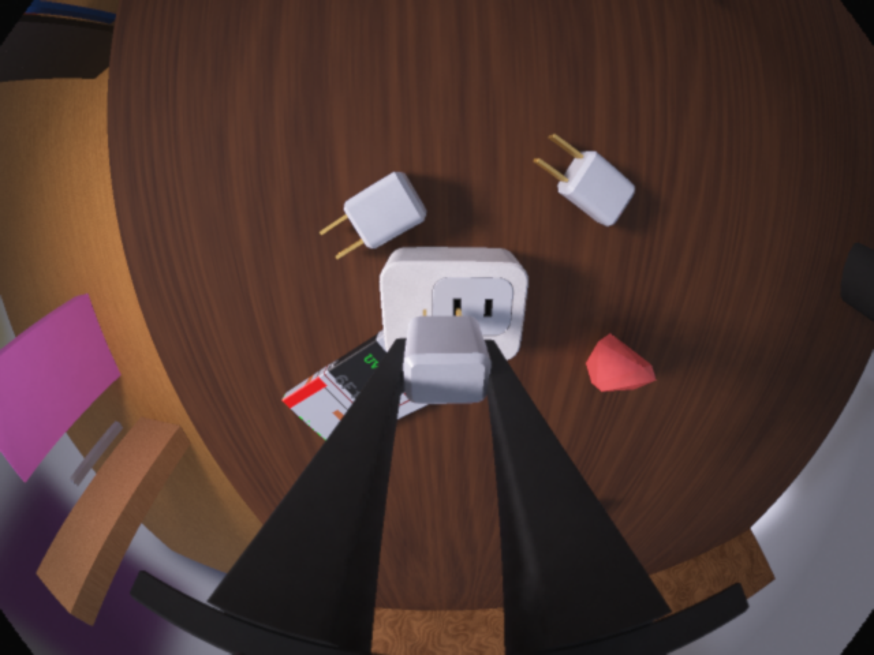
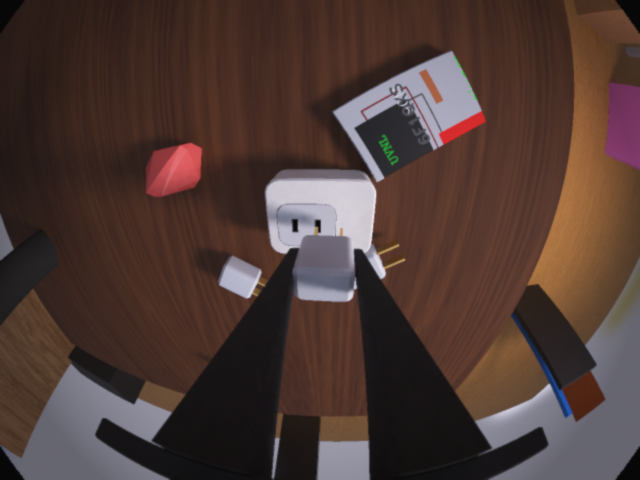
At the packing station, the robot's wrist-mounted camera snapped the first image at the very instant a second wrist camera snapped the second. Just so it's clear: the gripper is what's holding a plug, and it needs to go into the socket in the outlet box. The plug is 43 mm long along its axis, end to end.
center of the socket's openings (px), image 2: x=306, y=225
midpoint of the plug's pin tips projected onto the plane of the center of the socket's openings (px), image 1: x=441, y=308
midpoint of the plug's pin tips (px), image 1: x=441, y=316
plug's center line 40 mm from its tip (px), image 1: x=447, y=377
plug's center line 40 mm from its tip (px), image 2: x=323, y=283
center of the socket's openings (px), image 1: x=472, y=307
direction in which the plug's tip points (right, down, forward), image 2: [0.08, -0.51, 0.86]
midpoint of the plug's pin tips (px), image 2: x=328, y=232
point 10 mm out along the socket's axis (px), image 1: x=475, y=318
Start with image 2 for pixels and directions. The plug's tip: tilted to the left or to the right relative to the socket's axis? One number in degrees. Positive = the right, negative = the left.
2
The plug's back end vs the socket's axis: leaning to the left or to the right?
left
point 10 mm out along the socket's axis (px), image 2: x=304, y=234
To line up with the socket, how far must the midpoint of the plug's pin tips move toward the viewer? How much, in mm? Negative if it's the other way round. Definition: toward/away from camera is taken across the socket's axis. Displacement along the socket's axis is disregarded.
-2
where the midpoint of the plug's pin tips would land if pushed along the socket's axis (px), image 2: x=329, y=226
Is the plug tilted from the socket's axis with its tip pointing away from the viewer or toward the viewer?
toward
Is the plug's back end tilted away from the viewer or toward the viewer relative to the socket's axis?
away
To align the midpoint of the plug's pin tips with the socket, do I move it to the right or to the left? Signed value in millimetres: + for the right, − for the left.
-12
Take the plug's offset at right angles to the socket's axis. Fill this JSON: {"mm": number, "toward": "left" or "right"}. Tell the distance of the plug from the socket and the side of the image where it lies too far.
{"mm": 12, "toward": "right"}
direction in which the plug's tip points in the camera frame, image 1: [-0.02, -0.45, 0.90]
